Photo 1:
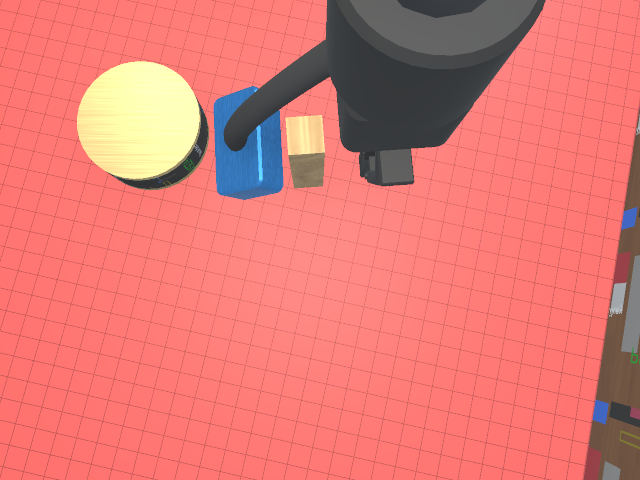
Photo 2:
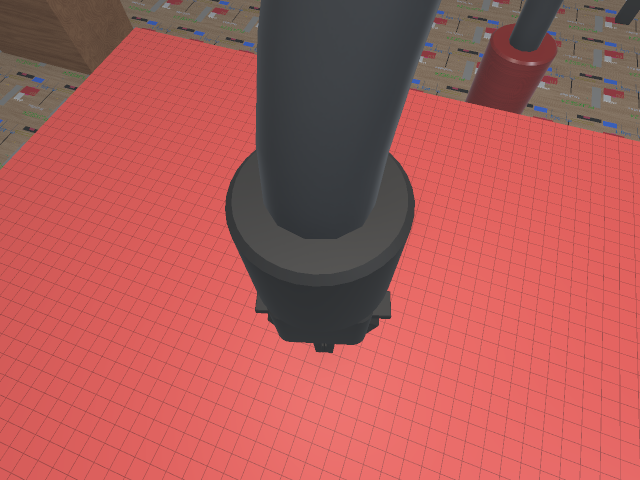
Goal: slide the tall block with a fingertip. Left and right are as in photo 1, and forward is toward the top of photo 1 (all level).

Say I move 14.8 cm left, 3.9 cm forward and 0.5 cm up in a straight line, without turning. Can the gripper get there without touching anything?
No
